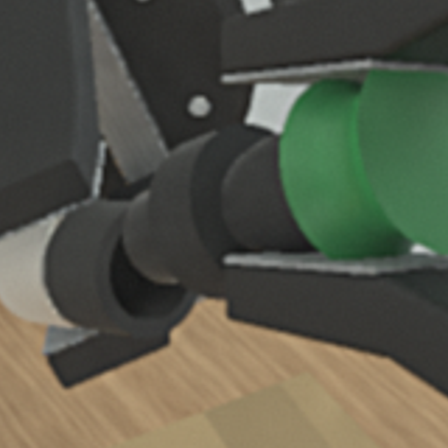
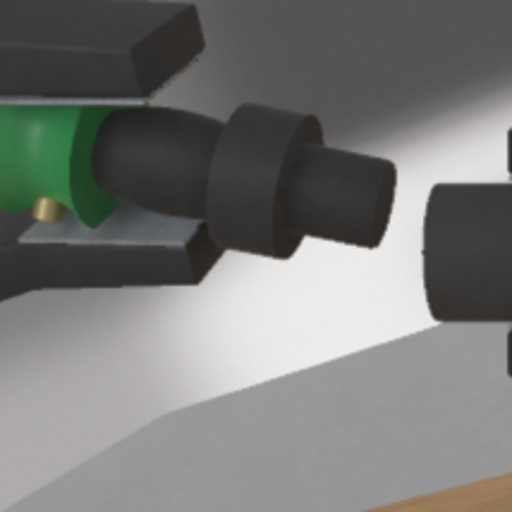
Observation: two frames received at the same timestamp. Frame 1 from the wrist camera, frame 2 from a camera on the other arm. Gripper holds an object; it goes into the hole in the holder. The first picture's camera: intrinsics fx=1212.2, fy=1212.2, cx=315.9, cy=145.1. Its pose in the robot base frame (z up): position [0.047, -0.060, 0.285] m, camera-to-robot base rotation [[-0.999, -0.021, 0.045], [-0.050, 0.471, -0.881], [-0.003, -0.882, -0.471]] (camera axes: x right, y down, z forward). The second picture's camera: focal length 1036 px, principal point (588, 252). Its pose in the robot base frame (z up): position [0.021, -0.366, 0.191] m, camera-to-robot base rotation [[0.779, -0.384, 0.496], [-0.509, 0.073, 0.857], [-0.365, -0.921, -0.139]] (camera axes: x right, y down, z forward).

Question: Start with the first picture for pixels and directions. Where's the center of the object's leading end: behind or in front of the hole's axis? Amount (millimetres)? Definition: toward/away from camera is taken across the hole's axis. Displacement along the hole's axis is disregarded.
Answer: in front, 5.3 mm
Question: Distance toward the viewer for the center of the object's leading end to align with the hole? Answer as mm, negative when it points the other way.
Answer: -5.3
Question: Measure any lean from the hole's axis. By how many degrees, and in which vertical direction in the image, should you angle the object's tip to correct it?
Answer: 12° up
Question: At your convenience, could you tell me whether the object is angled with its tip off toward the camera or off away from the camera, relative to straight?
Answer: Away
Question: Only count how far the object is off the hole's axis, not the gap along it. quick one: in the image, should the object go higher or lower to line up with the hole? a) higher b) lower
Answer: b
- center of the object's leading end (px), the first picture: (161, 236)
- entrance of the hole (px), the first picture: (152, 269)
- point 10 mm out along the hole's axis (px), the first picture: (192, 272)
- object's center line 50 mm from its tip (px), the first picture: (397, 160)
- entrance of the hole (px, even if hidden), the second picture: (438, 252)
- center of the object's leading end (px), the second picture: (384, 205)
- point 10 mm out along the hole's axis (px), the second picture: (374, 252)
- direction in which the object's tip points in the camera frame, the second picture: [0.98, 0.20, 0.00]
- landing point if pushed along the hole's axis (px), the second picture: (439, 205)
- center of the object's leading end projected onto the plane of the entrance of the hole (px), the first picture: (127, 235)
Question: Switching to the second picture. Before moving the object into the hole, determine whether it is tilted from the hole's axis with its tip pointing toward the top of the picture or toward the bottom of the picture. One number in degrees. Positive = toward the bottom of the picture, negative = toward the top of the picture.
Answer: 12
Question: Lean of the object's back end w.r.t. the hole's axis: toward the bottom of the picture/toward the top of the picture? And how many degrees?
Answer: up, 12°
